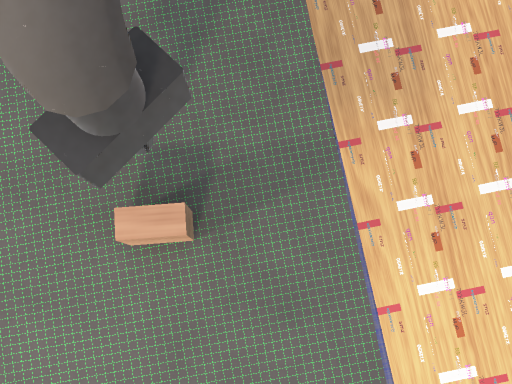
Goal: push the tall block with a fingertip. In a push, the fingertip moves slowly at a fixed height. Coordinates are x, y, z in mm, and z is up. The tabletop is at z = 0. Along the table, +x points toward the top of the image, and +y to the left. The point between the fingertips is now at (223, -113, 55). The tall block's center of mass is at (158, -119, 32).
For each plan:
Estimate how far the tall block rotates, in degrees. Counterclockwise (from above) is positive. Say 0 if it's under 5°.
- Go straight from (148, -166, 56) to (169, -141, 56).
18
